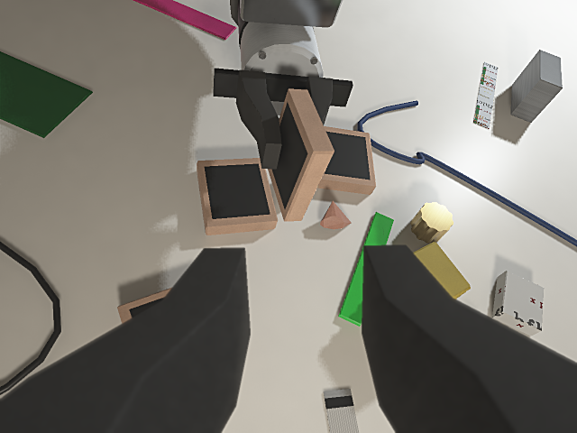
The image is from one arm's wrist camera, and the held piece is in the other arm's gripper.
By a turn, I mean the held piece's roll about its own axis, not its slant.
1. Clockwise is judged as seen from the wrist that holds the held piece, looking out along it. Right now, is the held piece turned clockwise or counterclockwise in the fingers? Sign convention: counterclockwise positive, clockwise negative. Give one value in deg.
+5
